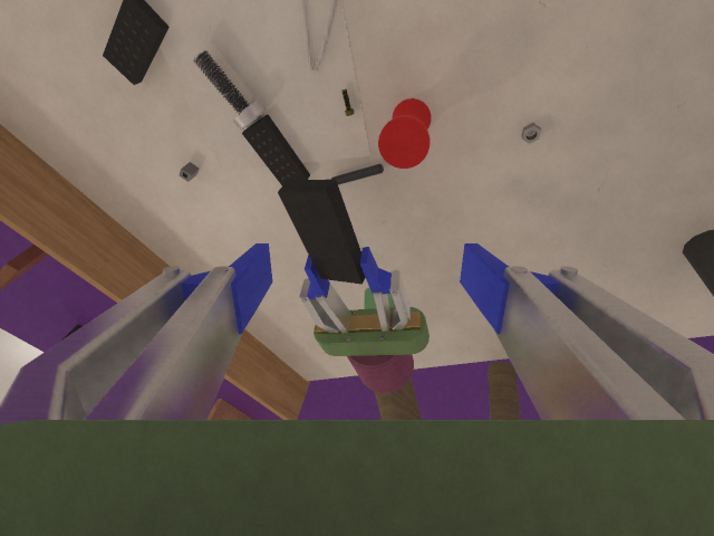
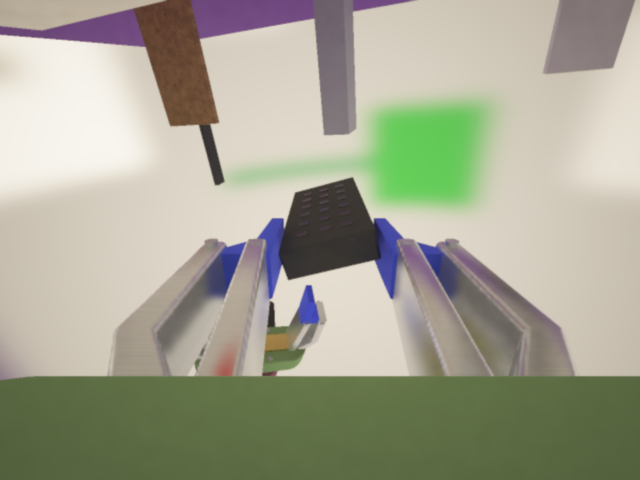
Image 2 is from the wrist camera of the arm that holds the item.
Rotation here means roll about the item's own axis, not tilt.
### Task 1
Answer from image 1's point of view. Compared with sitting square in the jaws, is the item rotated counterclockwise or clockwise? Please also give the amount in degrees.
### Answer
clockwise, 15 deg
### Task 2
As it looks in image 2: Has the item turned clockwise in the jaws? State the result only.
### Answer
no
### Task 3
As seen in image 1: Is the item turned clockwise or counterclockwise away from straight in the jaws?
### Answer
clockwise
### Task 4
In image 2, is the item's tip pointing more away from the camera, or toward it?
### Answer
away
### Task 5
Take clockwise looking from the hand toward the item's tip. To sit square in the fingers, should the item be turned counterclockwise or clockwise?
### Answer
clockwise
